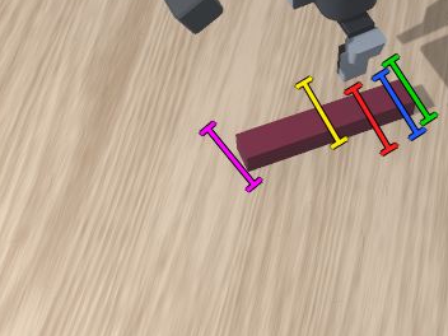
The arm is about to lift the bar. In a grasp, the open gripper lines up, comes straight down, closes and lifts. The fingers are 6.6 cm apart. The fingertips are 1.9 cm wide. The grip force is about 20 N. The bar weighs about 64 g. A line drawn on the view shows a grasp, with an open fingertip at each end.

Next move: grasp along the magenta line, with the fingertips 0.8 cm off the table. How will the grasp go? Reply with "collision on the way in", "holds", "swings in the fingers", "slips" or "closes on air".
slips
